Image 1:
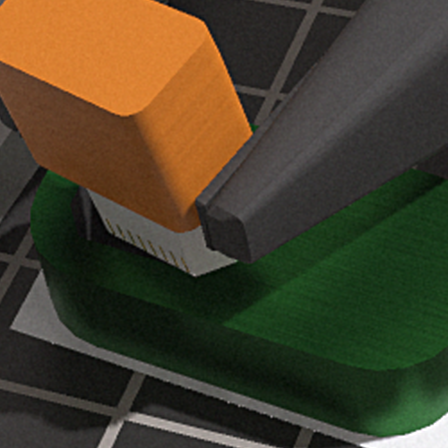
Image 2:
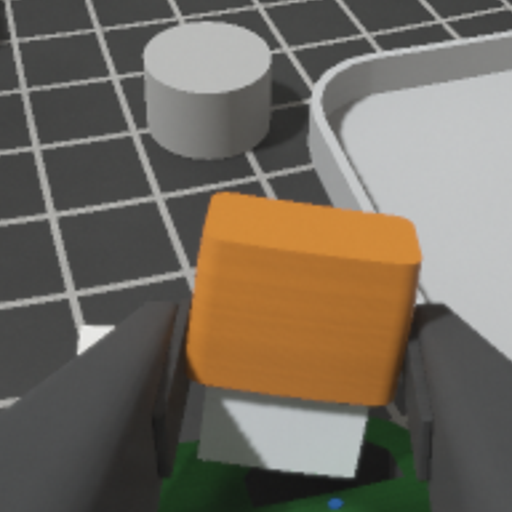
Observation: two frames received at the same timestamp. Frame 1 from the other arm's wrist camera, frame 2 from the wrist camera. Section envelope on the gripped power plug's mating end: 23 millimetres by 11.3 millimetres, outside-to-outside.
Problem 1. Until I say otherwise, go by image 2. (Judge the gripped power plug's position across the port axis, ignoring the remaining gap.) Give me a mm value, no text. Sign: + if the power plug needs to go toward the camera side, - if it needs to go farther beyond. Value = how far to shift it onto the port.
0.8

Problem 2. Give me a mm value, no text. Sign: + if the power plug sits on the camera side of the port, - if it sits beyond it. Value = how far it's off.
-0.8

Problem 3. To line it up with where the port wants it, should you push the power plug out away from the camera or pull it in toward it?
Pull in

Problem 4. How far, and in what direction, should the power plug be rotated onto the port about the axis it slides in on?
15 degrees counterclockwise

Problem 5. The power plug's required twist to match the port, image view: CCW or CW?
CCW

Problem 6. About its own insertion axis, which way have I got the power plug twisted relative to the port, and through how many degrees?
Clockwise, through 15 degrees.

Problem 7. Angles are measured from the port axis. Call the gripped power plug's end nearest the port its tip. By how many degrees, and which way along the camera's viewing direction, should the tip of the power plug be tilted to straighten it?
3° away from the camera

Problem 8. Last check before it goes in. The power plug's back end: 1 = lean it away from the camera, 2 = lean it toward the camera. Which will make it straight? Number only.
2

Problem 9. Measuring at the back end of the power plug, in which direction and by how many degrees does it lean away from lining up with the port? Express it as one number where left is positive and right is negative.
-11°

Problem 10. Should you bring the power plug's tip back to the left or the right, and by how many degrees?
The right, 11°

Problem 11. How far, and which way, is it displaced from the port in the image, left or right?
6.3 mm left

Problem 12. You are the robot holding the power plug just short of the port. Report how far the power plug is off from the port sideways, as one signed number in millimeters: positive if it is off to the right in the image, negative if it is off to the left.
-6.3 mm
